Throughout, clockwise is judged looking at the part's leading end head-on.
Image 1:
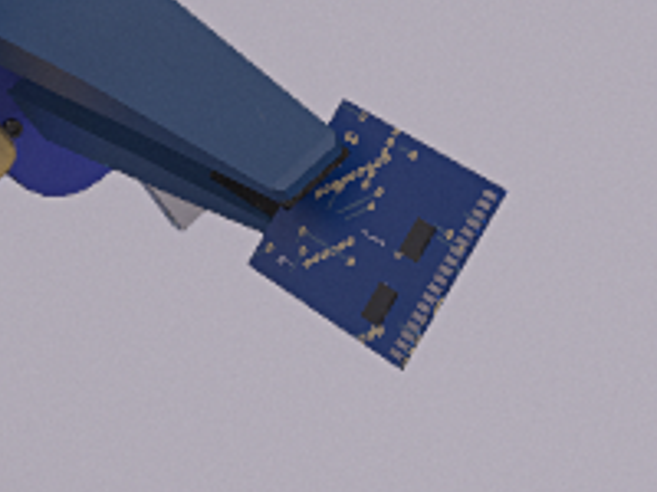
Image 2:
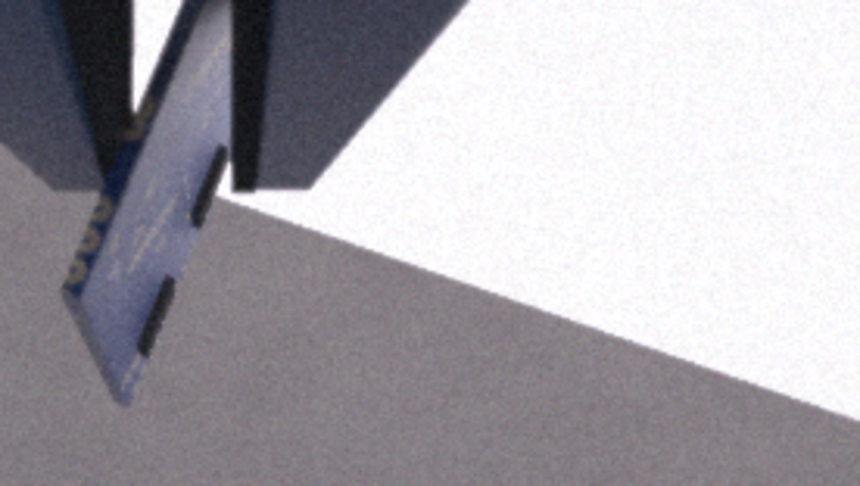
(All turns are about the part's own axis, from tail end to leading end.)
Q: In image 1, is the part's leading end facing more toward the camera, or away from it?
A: toward
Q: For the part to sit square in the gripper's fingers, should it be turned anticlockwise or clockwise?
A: clockwise
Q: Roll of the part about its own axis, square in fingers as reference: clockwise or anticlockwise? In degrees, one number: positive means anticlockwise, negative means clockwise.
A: 22
